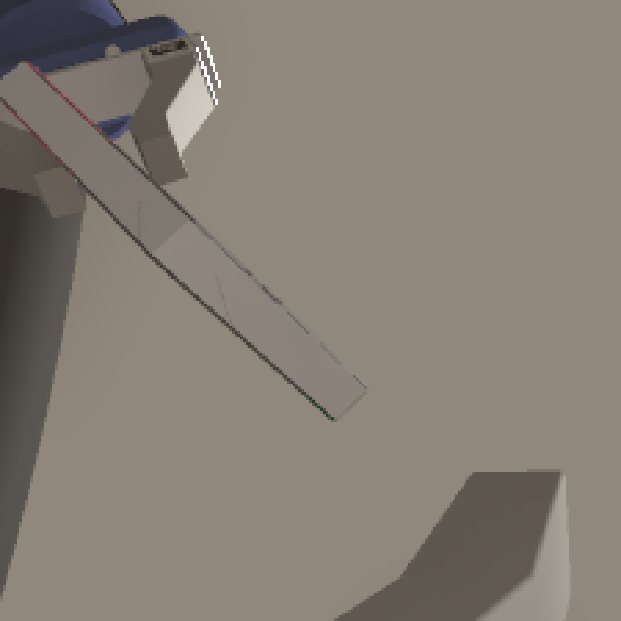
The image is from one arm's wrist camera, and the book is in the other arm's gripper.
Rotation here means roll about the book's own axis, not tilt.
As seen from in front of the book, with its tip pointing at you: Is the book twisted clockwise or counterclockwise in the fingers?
Counterclockwise
